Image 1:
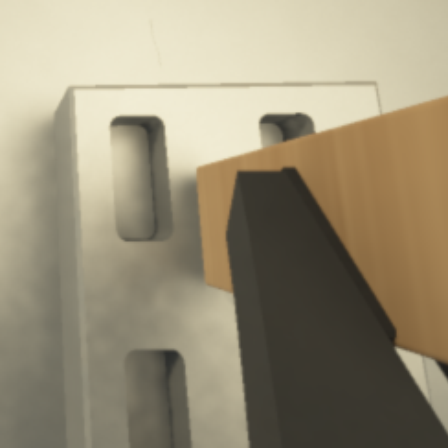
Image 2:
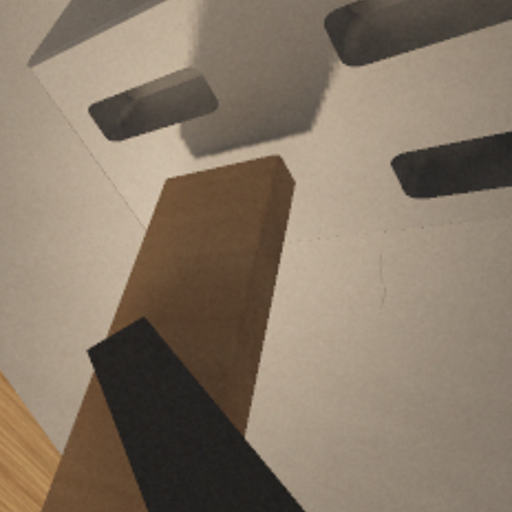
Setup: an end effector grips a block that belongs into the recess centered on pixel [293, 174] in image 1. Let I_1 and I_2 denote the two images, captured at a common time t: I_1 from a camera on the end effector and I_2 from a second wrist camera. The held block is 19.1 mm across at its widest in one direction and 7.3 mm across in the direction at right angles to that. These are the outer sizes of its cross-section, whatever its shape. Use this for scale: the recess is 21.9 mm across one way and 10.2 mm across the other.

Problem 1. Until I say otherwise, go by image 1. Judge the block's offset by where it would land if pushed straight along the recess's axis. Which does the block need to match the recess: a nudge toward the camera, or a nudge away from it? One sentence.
It needs a nudge away from the camera.

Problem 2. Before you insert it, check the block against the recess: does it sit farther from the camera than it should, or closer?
Closer

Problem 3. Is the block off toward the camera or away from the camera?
toward the camera

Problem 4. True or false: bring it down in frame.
False

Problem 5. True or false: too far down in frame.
True
